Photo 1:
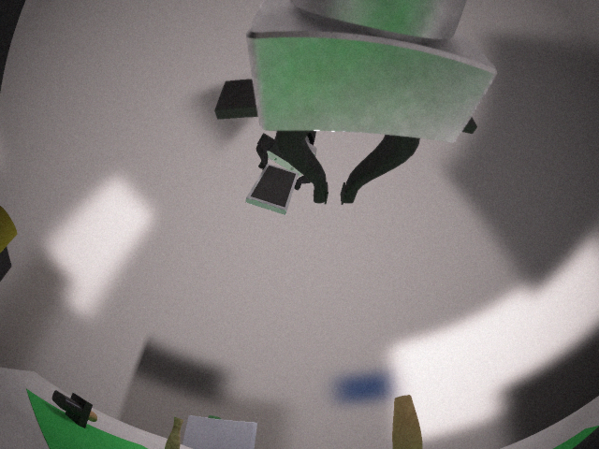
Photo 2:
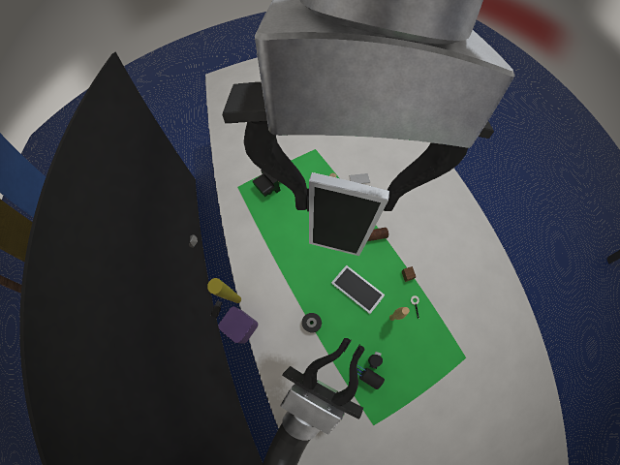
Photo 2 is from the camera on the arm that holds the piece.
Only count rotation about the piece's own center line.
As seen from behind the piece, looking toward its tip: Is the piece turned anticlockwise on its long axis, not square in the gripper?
No
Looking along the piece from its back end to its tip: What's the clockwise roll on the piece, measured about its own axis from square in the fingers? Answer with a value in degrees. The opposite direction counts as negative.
15
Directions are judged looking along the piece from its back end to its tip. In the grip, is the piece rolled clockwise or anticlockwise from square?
Clockwise
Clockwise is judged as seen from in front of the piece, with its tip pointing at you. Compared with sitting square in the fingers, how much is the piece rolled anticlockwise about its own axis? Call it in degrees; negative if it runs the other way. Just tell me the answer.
15
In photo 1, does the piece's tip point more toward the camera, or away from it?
Toward
